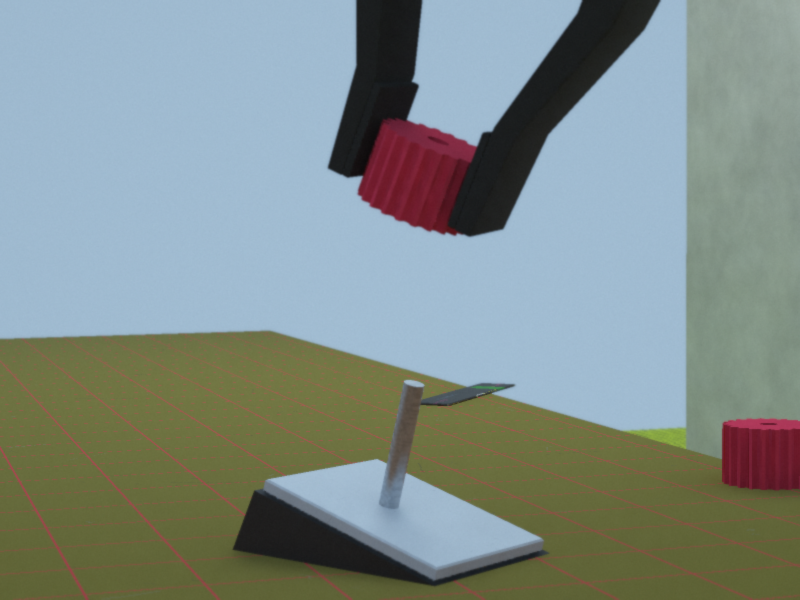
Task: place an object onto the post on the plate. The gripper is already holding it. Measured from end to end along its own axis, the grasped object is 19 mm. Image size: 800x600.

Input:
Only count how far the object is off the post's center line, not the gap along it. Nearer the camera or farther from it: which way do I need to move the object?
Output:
Nearer the camera.
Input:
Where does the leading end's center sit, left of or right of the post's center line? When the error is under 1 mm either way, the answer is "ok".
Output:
Left
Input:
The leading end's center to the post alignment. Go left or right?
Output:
Right
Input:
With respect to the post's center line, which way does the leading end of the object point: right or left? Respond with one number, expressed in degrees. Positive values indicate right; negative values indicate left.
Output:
-8.6
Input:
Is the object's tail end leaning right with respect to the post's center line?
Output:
Yes
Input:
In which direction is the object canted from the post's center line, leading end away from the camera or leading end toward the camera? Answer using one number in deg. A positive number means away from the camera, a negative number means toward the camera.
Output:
3.9
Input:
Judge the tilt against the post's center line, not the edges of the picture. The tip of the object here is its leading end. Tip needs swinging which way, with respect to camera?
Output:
Toward the camera.
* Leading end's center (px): x=412, y=211
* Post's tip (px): x=414, y=383
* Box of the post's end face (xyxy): [404, 380, 424, 387]
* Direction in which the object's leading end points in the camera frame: [-0.34, 0.90, 0.29]
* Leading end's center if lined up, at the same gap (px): x=448, y=221
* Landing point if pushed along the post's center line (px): x=379, y=371
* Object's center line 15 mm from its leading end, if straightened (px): x=424, y=153
